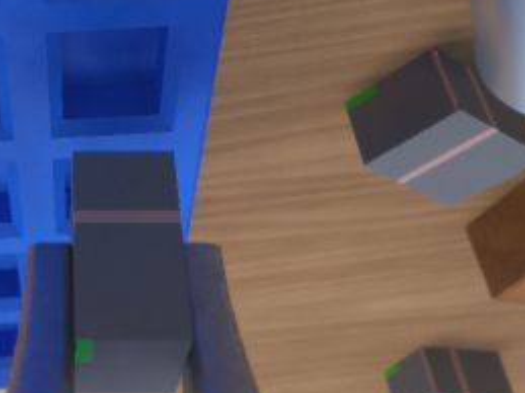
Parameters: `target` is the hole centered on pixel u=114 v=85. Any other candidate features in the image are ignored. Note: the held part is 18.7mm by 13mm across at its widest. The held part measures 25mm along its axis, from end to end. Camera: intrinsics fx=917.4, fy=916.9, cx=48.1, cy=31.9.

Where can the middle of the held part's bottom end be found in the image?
[118, 187]
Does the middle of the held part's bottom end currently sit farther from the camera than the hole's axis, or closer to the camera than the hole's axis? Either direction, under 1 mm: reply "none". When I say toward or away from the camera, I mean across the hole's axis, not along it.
Farther
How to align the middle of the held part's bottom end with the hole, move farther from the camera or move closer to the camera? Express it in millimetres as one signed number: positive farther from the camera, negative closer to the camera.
-8.3
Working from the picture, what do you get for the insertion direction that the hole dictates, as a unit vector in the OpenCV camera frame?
[-0.05, -0.75, 0.66]
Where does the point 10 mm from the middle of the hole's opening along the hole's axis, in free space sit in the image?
[121, 146]
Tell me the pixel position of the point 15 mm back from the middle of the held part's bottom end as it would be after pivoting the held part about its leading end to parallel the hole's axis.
[130, 290]
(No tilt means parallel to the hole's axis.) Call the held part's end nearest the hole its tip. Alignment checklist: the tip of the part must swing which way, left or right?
left
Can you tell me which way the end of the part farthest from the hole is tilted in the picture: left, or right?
Left
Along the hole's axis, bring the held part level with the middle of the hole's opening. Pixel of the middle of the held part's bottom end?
[111, 121]
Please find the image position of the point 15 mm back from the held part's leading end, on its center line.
[124, 292]
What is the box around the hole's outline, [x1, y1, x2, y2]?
[60, 35, 170, 130]
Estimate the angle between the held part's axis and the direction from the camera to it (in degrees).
60
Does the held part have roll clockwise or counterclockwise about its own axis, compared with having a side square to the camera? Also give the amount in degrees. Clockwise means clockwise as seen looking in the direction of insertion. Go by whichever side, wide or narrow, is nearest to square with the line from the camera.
5° clockwise
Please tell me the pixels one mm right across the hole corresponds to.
7.3
